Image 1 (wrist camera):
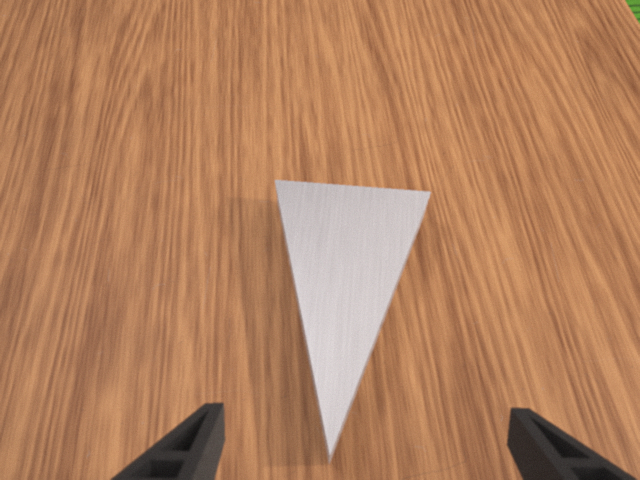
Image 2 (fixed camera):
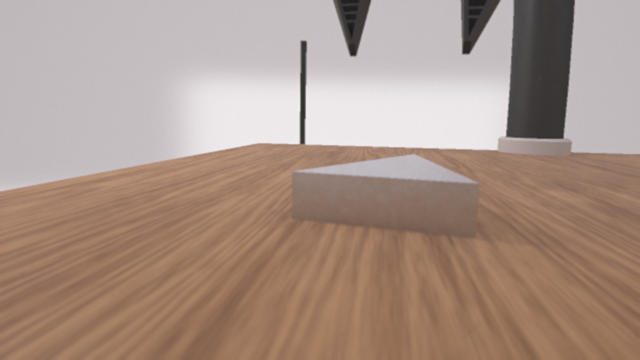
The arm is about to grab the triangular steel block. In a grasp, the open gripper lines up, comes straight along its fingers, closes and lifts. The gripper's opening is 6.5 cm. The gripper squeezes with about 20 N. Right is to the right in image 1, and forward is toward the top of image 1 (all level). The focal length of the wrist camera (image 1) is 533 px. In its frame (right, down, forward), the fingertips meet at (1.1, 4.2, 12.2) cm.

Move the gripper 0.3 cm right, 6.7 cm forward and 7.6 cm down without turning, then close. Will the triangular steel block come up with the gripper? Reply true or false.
true

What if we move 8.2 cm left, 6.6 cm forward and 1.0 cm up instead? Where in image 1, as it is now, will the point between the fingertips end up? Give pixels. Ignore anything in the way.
(60, 169)

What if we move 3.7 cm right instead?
(529, 423)

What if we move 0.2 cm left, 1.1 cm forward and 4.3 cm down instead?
(349, 420)

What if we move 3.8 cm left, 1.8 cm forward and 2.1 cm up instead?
(191, 314)

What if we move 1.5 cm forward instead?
(363, 361)

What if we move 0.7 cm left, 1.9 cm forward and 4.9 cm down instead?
(331, 396)
